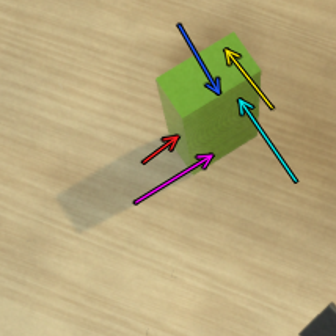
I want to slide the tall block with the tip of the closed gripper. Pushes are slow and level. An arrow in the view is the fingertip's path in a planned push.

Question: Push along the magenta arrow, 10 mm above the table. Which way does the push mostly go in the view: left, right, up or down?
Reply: right

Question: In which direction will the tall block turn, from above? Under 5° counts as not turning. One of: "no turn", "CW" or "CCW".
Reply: CCW
